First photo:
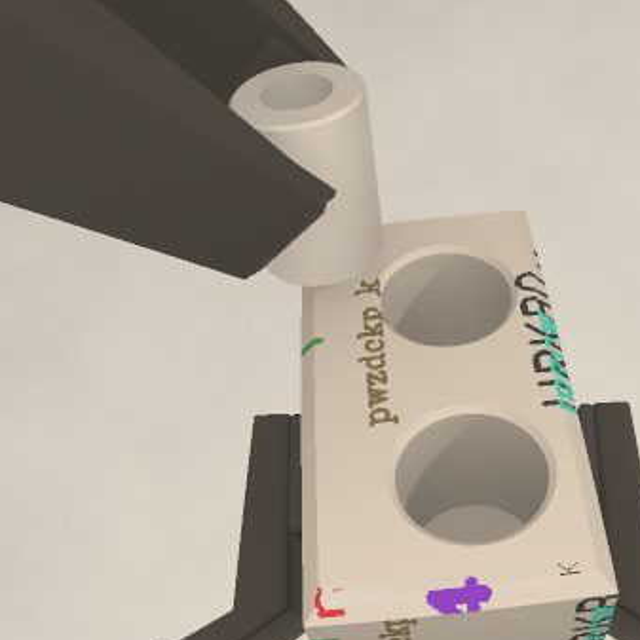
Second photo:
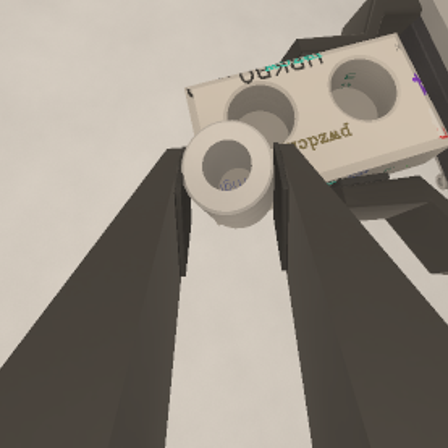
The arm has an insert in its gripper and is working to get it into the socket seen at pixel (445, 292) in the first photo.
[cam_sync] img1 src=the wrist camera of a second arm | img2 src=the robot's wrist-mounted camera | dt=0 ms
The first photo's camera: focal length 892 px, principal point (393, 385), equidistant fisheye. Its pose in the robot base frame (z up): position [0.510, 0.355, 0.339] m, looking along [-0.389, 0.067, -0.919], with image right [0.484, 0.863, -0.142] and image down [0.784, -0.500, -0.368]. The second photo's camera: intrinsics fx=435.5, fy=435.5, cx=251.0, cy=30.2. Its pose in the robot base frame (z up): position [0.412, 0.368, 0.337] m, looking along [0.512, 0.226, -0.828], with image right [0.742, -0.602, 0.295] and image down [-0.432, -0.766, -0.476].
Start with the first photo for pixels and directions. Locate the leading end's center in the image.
(322, 245)

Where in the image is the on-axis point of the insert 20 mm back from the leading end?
(300, 118)

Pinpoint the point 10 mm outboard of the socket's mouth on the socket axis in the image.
(441, 234)

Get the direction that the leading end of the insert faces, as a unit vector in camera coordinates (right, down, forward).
[0.08, 0.67, 0.74]

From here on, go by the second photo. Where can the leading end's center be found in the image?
(238, 188)

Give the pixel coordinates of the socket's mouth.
(260, 115)

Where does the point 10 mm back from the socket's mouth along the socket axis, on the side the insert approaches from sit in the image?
(261, 101)

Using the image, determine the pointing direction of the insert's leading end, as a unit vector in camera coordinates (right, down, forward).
[0.06, 0.49, 0.87]

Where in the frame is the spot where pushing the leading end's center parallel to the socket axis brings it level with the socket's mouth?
(238, 189)

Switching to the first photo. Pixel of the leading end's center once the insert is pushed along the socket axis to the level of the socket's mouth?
(324, 255)

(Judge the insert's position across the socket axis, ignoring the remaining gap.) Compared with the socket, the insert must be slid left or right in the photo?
Right

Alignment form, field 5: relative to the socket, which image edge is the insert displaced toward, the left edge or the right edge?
Left edge

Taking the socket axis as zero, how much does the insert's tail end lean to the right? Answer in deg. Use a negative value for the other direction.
1

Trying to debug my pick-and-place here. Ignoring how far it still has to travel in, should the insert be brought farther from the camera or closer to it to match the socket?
Closer

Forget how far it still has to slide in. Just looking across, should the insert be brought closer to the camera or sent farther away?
closer

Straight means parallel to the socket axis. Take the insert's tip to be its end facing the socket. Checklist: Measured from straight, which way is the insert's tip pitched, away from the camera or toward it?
The tip is pitched 3° toward the camera.

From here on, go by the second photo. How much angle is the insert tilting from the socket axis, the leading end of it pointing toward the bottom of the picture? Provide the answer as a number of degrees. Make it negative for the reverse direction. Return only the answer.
0

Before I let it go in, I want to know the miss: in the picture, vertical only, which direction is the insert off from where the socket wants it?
Down
